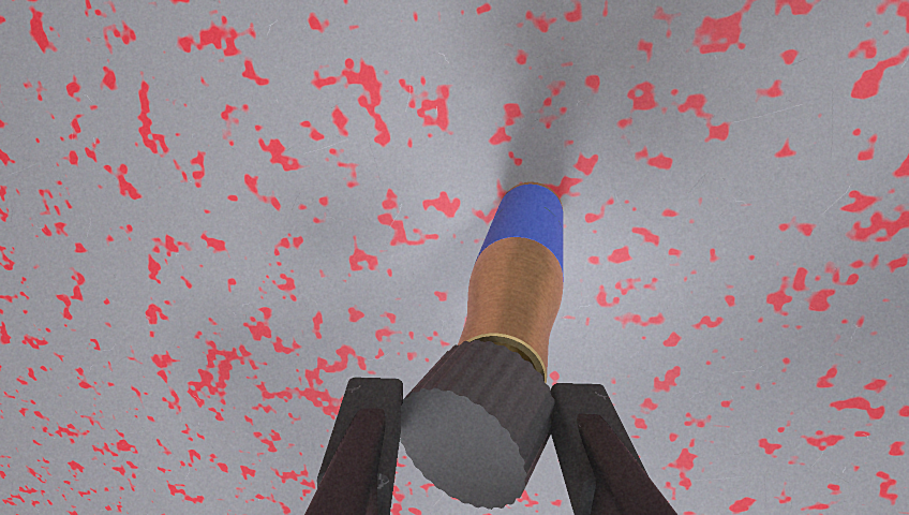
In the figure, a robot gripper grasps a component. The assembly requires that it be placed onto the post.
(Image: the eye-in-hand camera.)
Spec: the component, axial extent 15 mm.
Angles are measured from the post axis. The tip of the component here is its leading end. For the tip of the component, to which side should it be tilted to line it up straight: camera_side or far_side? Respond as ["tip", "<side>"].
["tip", "far_side"]
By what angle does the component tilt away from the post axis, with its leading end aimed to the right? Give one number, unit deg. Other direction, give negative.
17
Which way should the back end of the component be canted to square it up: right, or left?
It should be canted right.
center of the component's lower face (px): (494, 396)
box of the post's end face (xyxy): [450, 334, 546, 414]
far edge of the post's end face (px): (490, 413)
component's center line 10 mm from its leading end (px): (469, 431)
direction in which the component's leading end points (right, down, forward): [0.48, -0.39, 0.79]
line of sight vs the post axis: 37°
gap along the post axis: 6.2 mm
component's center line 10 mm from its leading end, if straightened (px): (486, 434)
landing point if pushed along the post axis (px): (498, 376)
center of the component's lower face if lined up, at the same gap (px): (493, 395)
